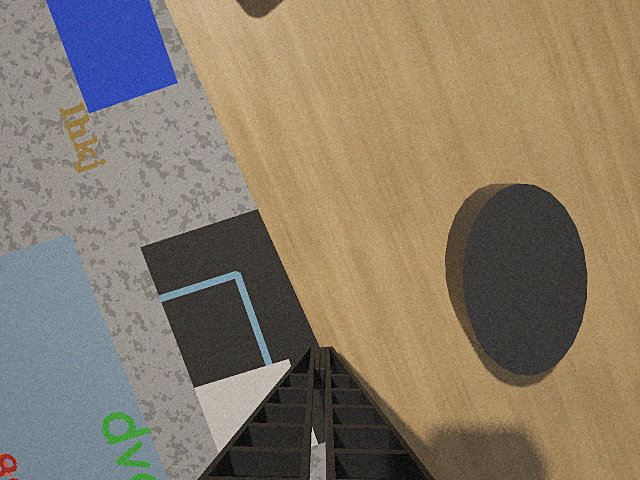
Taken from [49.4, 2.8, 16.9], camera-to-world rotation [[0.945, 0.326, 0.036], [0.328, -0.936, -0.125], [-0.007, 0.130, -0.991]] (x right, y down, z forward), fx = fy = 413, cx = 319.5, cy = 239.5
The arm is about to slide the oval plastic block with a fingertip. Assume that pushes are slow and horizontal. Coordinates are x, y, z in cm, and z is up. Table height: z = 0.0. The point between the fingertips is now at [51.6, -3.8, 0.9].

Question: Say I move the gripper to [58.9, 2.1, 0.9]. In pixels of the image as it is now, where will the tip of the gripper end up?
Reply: [544, 280]

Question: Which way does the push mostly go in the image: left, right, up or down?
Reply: right

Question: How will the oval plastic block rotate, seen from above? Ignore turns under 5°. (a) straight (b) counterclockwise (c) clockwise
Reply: b
